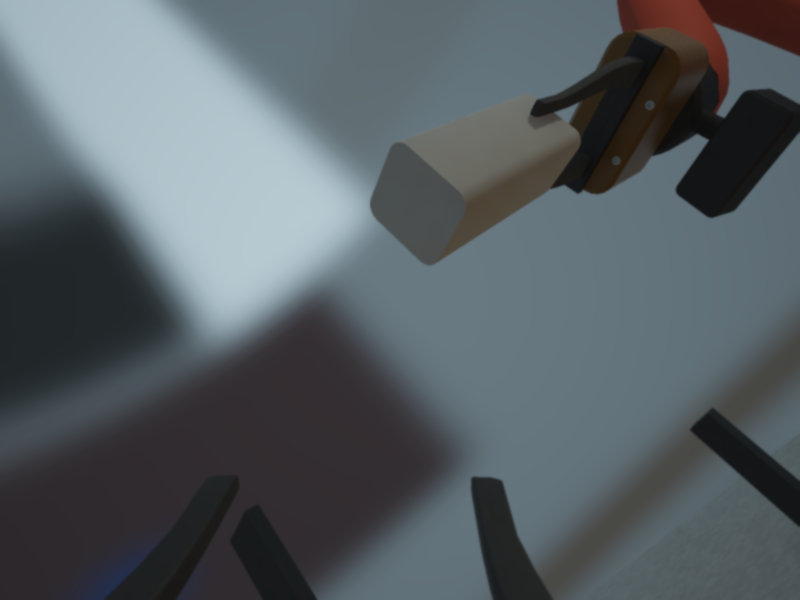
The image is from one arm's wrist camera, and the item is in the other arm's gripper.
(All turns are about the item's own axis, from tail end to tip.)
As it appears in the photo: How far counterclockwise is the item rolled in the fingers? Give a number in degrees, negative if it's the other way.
-8

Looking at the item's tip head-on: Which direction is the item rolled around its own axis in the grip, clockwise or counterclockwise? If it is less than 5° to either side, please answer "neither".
Clockwise
